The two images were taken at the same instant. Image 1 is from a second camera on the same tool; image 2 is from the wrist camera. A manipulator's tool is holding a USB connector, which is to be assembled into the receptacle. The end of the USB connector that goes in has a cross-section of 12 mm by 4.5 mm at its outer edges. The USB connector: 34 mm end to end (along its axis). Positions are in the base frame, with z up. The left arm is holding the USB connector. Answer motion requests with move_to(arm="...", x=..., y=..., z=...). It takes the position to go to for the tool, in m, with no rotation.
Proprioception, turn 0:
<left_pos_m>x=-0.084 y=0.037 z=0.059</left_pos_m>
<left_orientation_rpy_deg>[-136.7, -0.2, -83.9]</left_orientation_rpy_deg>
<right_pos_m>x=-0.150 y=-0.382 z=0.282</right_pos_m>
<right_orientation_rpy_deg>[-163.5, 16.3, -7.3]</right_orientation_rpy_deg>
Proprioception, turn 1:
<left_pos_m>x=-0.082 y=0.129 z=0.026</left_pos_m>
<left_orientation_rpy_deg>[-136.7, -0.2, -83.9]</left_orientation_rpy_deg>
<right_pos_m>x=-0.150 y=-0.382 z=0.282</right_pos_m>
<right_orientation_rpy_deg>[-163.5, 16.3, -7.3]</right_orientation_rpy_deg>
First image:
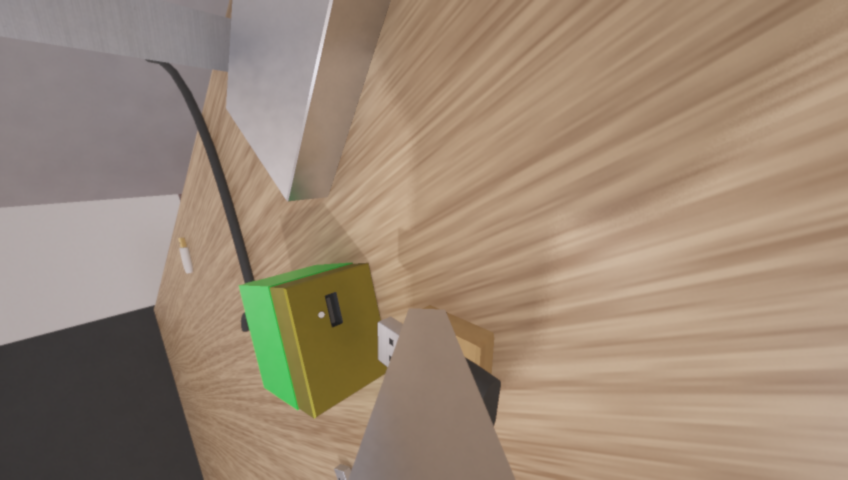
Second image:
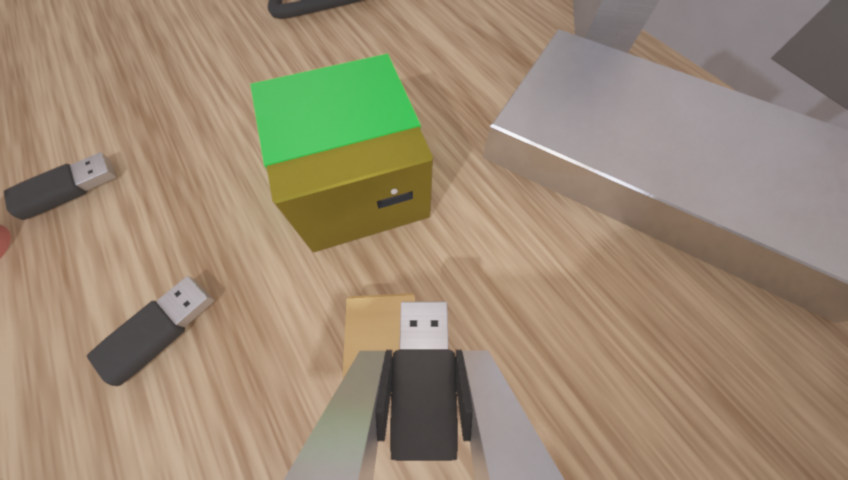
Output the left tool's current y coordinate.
0.129

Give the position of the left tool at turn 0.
x=-0.084 y=0.037 z=0.059
